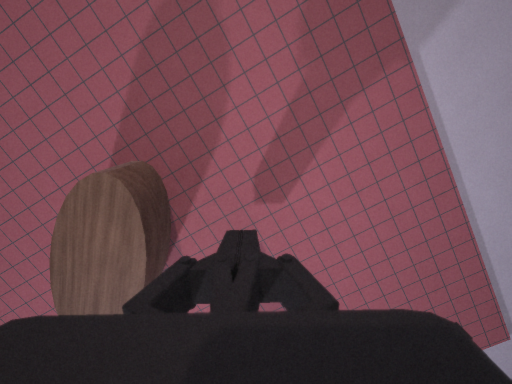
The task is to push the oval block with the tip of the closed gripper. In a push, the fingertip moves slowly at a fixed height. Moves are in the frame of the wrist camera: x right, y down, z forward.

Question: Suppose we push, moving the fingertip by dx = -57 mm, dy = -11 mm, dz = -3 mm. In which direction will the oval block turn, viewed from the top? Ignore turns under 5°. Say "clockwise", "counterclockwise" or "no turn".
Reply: counterclockwise

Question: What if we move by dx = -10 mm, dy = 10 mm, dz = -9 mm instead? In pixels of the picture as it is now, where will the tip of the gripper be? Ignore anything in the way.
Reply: [222, 266]
